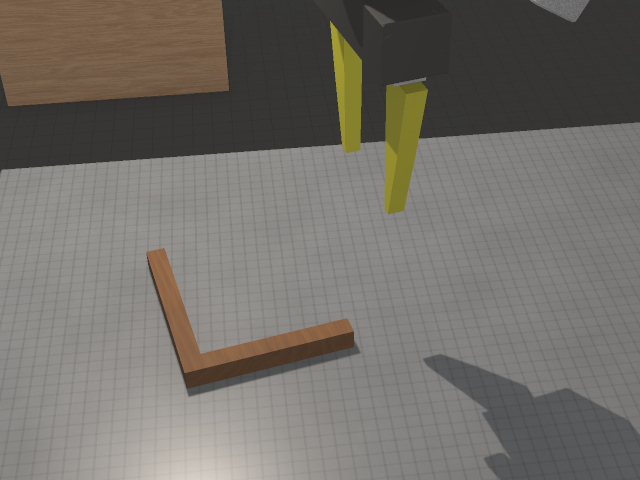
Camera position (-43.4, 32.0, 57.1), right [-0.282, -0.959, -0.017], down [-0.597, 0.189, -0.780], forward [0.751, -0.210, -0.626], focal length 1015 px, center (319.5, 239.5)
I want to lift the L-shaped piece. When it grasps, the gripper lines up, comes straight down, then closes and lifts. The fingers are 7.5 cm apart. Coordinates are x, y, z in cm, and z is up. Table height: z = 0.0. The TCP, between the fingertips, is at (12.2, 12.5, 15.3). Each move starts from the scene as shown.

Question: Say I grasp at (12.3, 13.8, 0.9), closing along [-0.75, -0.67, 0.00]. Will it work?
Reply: No

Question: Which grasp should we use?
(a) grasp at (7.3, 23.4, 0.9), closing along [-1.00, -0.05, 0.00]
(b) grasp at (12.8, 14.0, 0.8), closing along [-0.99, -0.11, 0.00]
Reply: (b)

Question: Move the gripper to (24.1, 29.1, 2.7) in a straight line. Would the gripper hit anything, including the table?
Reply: No
